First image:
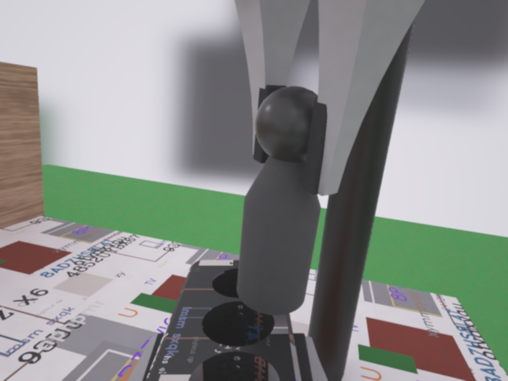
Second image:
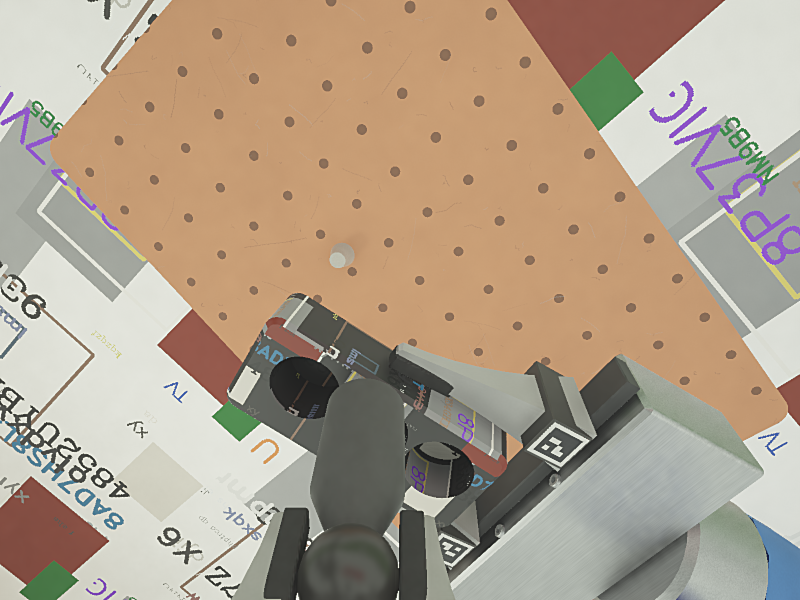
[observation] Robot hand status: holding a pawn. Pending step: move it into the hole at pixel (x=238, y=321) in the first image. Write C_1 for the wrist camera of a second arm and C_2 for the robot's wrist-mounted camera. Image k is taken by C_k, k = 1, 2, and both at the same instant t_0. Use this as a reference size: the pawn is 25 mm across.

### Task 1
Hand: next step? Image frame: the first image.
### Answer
Tilt the pawn's tail end 5° left and 8° farther from the camera, pivoting on its leading end. Shift the pawn 11.6 mm left and 7.4 mm closer to the camera. Then slide it straight in.
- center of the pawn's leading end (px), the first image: (270, 291)
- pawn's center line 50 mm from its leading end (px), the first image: (287, 161)
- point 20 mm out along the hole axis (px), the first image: (237, 269)
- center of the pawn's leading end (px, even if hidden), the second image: (366, 410)
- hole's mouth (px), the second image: (372, 430)
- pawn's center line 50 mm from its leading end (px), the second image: (353, 536)
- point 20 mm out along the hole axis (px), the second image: (358, 470)
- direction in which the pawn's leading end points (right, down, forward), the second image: [0.00, -0.42, 0.91]
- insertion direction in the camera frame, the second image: [0.17, -0.41, 0.90]
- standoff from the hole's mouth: 7.3 mm
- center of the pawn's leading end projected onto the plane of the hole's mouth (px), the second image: (370, 397)
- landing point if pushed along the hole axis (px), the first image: (270, 309)

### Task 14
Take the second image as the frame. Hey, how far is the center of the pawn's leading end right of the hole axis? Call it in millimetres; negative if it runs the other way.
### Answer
-4.2

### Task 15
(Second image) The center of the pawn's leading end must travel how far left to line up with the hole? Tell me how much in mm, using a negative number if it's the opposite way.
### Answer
-4.2
